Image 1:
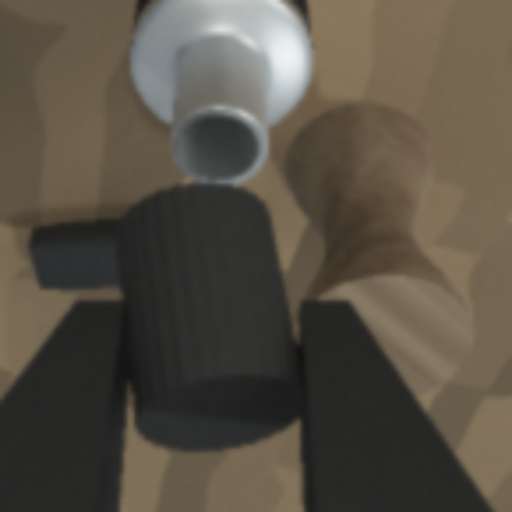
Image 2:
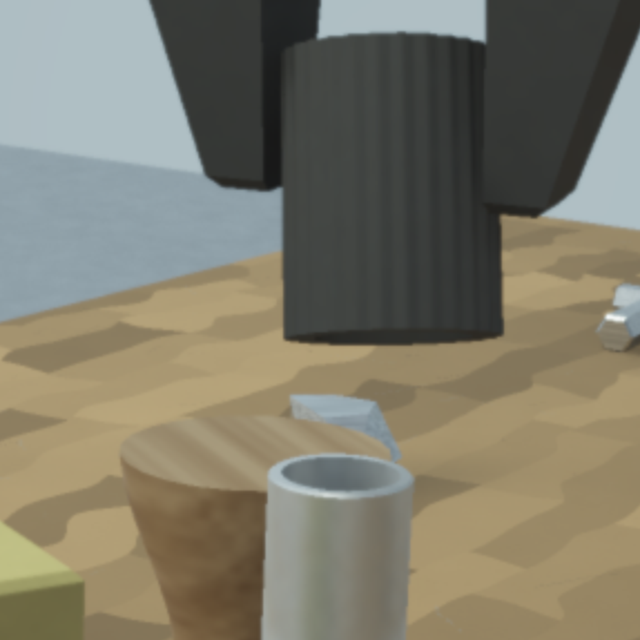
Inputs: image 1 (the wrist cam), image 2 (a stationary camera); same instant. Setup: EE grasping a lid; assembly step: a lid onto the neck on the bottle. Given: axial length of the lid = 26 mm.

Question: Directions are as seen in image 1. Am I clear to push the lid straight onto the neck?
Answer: Not yet. Tilt the lid's tail end 9° to the left and 15° nearer to the camera, pivoting on its leading end. Move the lid 3 mm to the right and 4 mm nearer to the camera. Then push it straight on.
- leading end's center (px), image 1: x=193, y=229
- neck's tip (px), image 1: x=219, y=148
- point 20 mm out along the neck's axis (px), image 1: x=216, y=247
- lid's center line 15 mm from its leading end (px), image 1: x=209, y=332
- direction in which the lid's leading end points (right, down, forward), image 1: [-0.15, -0.82, 0.56]
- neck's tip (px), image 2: x=341, y=473
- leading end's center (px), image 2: x=393, y=337
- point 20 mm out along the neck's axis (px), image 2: x=350, y=253
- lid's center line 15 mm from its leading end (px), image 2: x=390, y=172
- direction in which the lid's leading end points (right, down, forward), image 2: [0.02, 0.99, -0.16]
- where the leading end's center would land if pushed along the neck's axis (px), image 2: x=387, y=466
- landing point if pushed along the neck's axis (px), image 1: x=196, y=171
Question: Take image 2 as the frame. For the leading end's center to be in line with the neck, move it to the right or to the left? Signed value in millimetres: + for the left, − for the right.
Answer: 4
